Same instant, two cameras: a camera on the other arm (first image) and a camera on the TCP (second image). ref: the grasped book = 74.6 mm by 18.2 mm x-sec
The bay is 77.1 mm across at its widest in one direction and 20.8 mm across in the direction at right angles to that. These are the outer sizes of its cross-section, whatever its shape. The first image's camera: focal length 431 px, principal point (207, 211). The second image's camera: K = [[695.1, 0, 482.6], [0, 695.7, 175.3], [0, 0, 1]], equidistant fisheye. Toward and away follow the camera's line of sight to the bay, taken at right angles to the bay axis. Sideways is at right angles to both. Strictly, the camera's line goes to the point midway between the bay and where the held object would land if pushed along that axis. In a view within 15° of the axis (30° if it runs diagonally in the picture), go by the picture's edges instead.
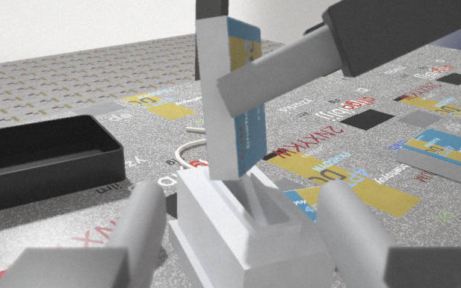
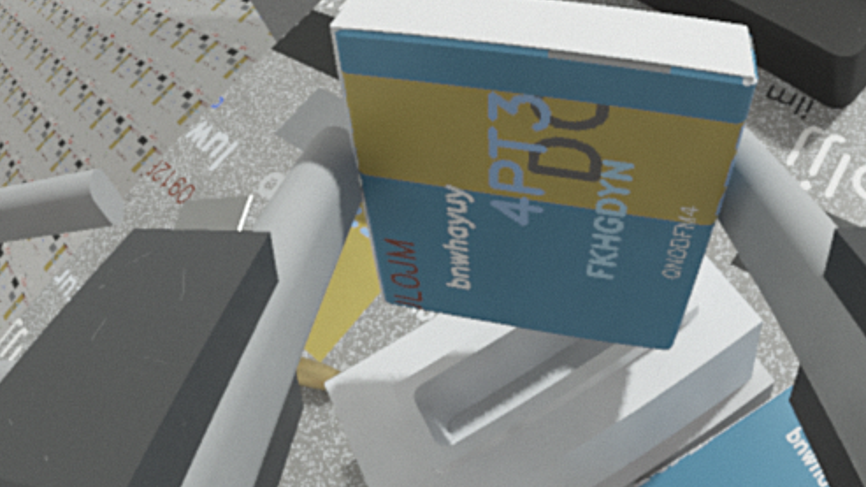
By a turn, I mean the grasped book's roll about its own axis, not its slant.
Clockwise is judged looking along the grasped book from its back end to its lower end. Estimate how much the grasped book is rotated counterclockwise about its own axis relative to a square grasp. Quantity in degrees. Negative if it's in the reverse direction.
-12
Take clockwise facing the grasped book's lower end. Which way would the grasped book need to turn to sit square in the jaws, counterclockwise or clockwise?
Clockwise
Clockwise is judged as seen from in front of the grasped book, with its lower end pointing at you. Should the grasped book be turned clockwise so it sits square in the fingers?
Yes
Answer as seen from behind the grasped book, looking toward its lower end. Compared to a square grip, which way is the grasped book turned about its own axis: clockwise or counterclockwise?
Clockwise
